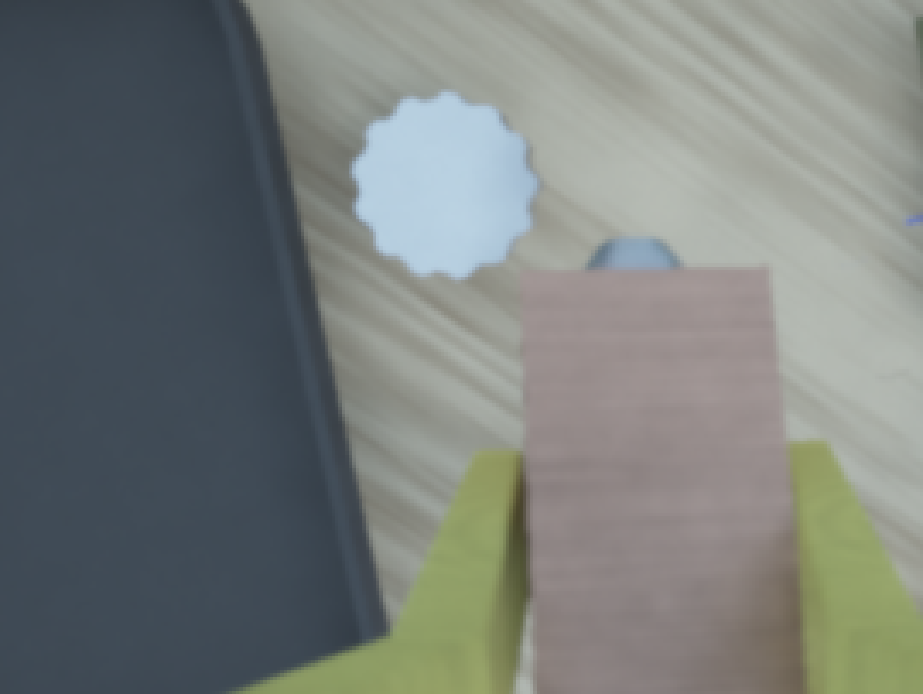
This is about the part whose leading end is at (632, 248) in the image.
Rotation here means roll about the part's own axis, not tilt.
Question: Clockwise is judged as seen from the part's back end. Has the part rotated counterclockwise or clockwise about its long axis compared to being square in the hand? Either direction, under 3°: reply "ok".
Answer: Clockwise
